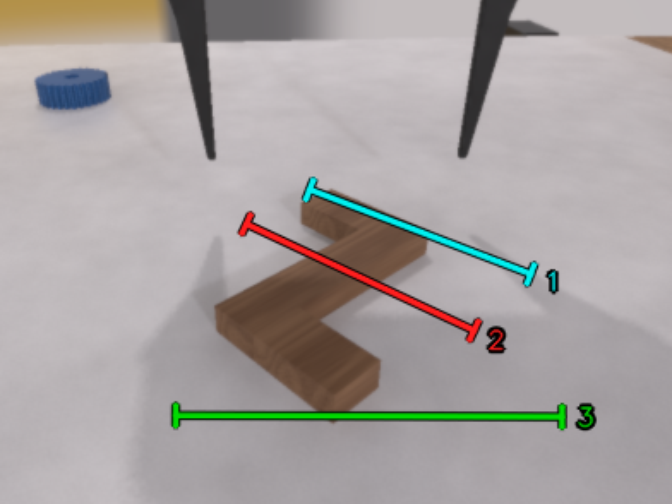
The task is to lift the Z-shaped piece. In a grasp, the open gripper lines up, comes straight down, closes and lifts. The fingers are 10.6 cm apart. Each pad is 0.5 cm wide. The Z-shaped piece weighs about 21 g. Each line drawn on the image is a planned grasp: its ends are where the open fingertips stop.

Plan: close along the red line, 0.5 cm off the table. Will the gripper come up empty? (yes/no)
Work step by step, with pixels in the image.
Open fingertips: (246, 224) and (474, 330)
Way in: clear.
The fingers overlap it by 0.6 cm from their tips.
Width at the pads: 1.9 cm
Once gripped, the pads press on it head-on.
Weight: about 21 g
Center of mass: (331, 276), 0.7 cm horizontally from the middle of where it's gripped
The pads can hold that.
Answer: no
